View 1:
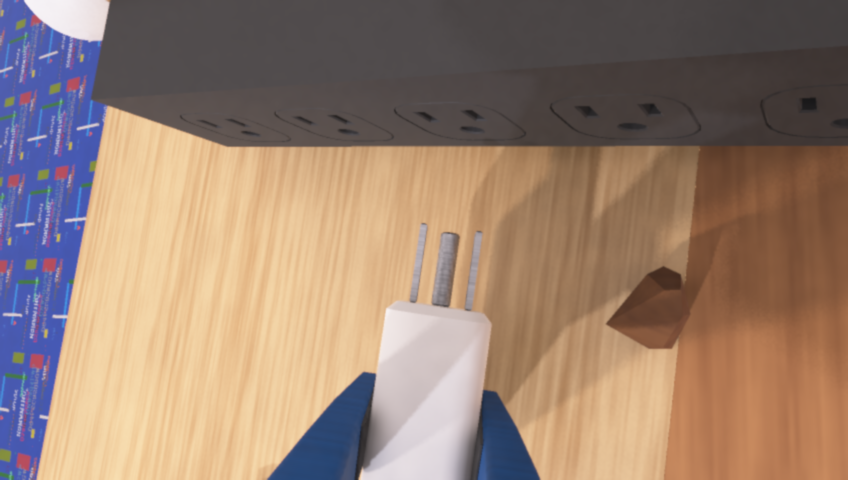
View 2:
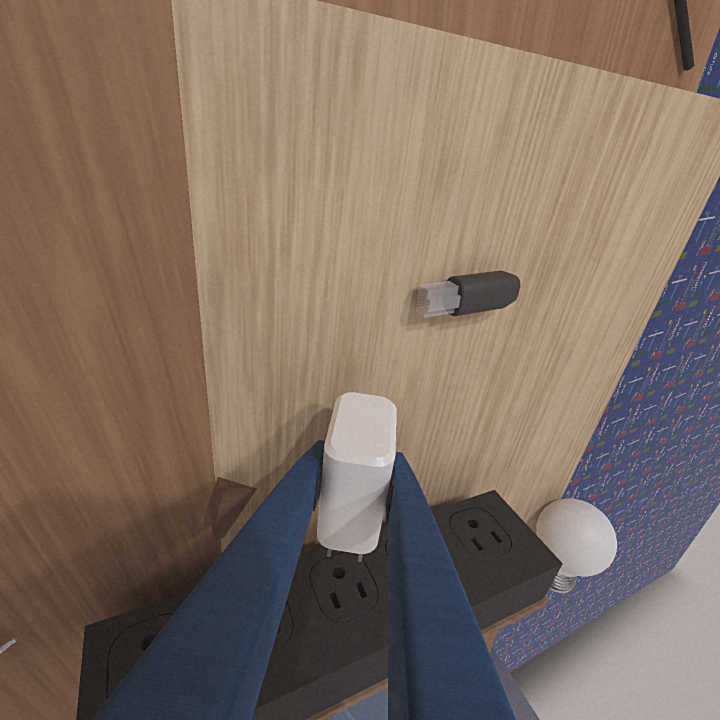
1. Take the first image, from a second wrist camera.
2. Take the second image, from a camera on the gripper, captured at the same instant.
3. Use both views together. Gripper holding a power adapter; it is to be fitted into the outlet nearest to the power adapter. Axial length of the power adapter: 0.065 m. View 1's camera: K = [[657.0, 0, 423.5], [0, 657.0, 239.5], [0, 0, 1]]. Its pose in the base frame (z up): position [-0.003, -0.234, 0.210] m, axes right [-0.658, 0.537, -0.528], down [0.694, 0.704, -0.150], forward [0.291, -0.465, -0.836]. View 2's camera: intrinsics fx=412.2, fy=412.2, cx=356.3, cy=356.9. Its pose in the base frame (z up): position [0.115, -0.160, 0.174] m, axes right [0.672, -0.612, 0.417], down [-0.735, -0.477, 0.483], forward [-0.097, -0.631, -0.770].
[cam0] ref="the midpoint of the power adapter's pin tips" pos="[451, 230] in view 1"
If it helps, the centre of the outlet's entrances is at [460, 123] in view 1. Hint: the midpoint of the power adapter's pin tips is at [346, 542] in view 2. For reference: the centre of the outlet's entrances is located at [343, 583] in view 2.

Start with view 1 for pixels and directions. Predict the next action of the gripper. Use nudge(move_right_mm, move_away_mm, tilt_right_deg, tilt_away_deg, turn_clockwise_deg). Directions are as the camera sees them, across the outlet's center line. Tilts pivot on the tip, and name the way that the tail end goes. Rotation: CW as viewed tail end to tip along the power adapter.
nudge(-1.4, -2.0, 0, 0, -31)
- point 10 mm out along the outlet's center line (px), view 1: [454, 163]
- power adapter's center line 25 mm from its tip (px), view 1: [436, 334]
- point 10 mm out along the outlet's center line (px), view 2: [345, 570]
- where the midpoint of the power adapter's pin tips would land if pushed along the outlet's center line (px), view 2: [341, 579]
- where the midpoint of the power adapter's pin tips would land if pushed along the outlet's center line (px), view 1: [466, 126]

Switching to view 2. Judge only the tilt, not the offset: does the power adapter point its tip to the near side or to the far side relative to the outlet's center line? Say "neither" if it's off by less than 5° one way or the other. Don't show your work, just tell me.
neither

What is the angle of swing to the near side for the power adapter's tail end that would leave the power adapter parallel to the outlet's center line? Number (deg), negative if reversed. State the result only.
0

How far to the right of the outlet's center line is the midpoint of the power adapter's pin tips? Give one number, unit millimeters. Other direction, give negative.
-1.4

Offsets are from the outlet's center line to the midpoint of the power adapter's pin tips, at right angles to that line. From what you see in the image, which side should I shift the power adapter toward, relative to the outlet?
The right
